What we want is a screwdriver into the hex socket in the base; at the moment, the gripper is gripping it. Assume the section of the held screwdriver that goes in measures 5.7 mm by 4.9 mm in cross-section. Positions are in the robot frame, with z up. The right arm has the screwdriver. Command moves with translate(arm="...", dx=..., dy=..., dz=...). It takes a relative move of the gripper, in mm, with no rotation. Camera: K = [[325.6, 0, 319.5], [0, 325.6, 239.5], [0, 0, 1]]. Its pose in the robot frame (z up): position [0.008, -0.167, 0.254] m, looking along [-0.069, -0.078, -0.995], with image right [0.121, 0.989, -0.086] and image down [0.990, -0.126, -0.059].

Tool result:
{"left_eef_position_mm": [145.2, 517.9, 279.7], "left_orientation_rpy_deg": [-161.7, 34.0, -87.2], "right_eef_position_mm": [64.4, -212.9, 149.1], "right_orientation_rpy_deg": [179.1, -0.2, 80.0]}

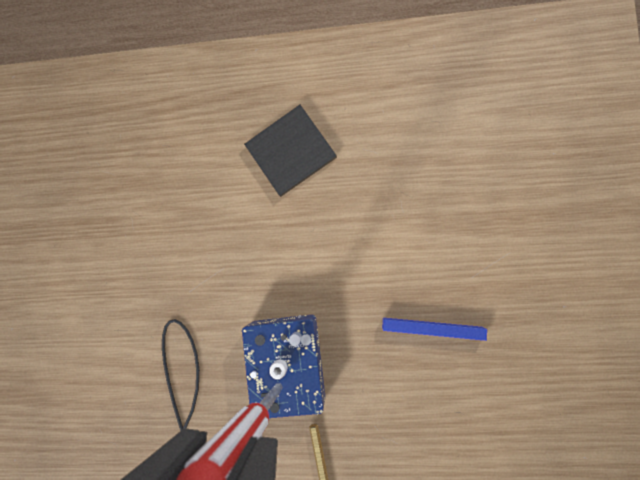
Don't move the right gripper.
translate(arm="right", dx=0.0, dy=0.0, dz=0.0)
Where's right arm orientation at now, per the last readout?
[179.1, -0.2, 80.0]
